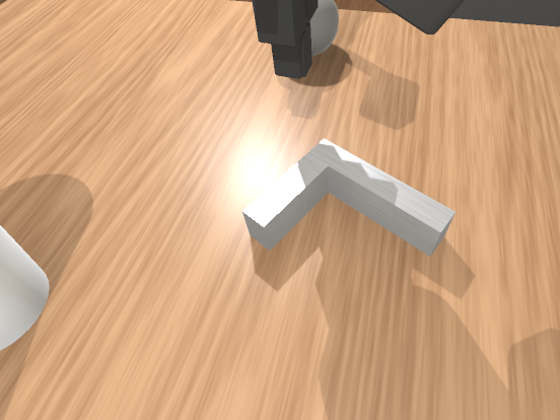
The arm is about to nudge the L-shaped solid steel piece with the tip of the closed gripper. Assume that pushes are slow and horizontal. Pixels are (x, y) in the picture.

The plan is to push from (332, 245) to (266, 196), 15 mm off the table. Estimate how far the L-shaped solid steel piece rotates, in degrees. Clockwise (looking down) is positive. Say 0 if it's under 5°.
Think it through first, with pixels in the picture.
In the picture, it goes mostly left.
The center of mass is at (342, 196).
The push's line passes below the center of mass.
Pushing left, below the center of mass, turns it clockwise.
Answer: 25
